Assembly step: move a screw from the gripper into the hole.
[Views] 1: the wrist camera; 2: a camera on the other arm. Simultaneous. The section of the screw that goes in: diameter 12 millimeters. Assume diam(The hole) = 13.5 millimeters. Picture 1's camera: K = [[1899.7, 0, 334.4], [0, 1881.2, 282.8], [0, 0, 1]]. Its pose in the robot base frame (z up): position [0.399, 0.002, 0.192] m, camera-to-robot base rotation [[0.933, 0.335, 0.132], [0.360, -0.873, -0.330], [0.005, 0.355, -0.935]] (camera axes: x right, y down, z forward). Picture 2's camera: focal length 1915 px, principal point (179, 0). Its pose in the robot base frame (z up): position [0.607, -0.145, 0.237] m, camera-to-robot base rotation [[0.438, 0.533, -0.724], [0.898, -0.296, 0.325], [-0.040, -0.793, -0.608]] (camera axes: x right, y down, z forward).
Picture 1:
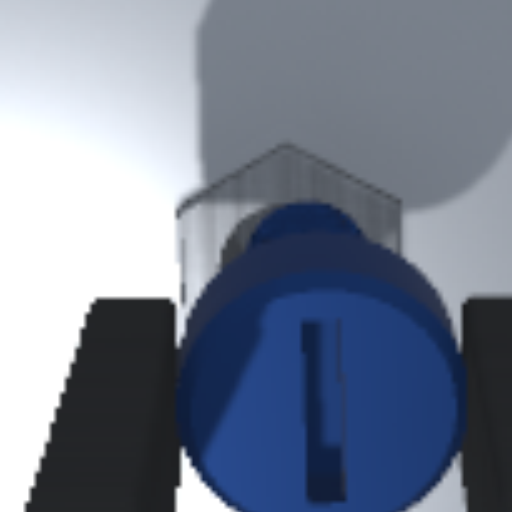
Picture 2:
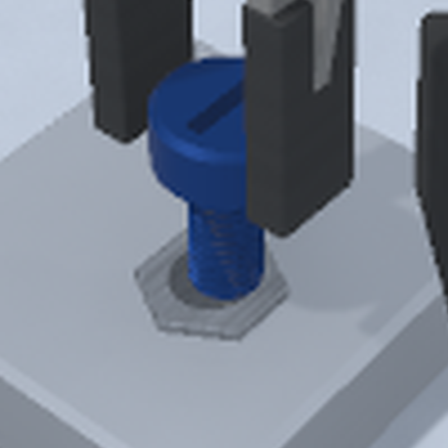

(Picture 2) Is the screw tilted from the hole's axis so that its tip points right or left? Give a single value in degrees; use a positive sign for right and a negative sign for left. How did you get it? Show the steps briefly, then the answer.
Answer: Tip at (225, 273)
30 mm back along its center line: (227, 130)
If it were straight, that would be at (220, 126)
The difference has a component of 7.0 px right
At about 6.96 px/mm, that's 7.0 / 6.96 = 1.0 mm
Its back end leans asin(1.0 / 30) = 2° that way, so its tip points left
=> -2
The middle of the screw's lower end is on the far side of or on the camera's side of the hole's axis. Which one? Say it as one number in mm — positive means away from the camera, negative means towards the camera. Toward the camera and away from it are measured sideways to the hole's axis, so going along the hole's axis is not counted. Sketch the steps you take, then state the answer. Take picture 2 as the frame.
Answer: Picture 2: tip at (225, 273), hole at (211, 277)
Picture 1: tip at (307, 257), hole at (290, 269)
Let g be the gap along the axis, d the offset away from picture 2's camera, and s the offset to the right in picture 2
s ≈ 2.2 mm
In picture 2 it looks 0.6 mm out along the axis: 0.7 g + 0.72 d = 0.6
In picture 1 it looks -1.2 mm out along the axis: 0.35 g - 0.64 d - 0.68 s = -1.2
Solving: g = 0.9 mm, d = 0.0 mm
=> 0.0
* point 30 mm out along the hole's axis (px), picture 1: (284, 399)
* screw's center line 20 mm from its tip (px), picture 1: (315, 337)
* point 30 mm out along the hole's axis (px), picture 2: (205, 130)
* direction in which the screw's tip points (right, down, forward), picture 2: [0.01, 0.77, 0.63]
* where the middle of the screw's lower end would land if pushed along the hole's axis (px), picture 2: (225, 276)
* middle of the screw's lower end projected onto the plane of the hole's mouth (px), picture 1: (307, 254)
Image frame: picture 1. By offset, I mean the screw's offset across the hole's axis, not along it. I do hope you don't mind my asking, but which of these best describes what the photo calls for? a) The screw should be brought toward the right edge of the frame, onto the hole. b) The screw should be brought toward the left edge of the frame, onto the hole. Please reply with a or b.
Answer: b
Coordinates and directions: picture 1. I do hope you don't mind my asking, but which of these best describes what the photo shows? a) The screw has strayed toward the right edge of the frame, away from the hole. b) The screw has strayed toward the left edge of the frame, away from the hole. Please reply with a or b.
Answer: a
